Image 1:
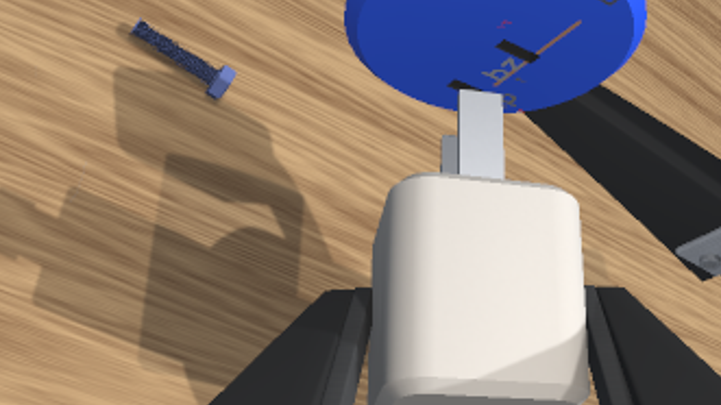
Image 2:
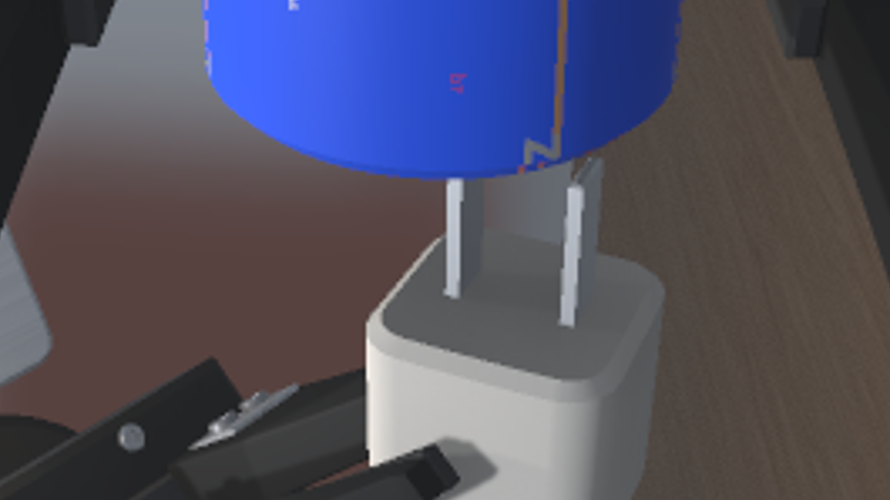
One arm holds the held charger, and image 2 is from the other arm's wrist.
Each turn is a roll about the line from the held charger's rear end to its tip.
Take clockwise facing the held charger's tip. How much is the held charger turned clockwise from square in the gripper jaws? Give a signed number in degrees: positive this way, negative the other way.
-13
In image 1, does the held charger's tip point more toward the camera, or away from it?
Away
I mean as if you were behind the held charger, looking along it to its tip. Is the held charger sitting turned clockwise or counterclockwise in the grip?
Clockwise
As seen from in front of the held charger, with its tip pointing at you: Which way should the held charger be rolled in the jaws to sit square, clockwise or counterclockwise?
Clockwise
